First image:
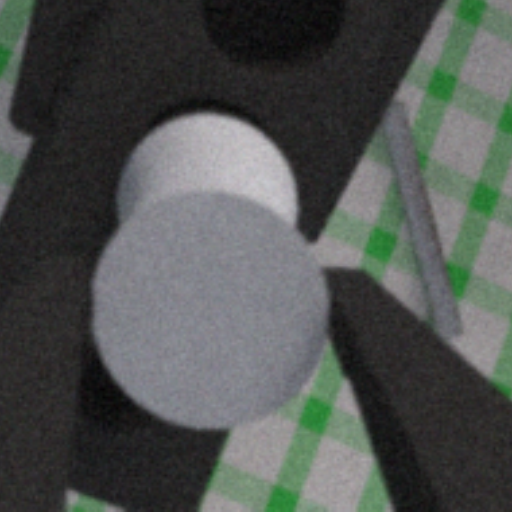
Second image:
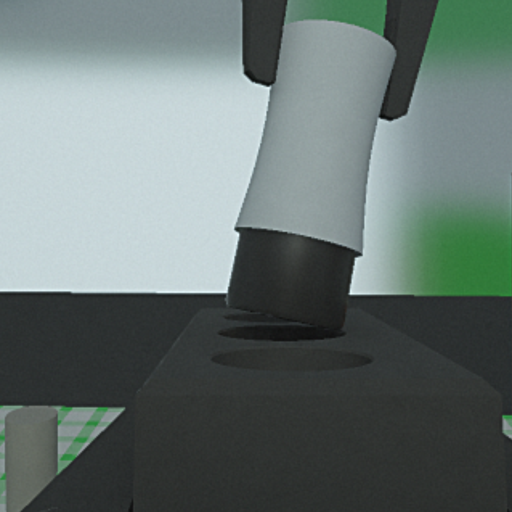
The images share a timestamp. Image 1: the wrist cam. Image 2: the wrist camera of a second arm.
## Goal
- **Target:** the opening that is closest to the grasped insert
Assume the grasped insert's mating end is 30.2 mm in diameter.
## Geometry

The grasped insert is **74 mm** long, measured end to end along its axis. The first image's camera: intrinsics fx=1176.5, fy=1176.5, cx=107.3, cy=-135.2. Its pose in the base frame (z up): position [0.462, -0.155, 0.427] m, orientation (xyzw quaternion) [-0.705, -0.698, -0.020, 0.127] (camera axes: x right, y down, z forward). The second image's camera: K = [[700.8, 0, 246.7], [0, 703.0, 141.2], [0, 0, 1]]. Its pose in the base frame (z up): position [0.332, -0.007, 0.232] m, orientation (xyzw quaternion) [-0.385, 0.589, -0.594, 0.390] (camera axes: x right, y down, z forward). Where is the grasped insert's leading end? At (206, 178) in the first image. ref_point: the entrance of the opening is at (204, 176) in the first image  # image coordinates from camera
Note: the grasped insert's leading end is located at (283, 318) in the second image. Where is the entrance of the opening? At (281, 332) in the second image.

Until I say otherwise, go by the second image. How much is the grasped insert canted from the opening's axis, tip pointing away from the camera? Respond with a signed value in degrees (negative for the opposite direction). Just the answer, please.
-6
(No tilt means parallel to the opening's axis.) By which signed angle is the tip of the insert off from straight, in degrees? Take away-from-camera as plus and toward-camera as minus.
-6°
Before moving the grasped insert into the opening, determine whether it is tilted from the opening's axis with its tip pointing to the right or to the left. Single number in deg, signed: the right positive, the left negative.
-12
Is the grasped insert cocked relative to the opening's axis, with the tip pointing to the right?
no
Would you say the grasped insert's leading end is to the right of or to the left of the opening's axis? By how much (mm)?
0 mm
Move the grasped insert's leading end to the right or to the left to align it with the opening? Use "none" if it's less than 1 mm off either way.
none
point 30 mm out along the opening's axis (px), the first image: (242, 215)
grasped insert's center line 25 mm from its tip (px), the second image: (301, 220)
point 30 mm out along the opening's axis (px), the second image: (280, 211)
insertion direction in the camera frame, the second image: [0.00, 0.99, -0.15]
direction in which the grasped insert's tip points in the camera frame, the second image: [-0.21, 0.95, -0.24]
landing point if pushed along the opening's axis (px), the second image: (283, 332)
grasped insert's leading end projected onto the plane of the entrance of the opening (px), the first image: (202, 174)
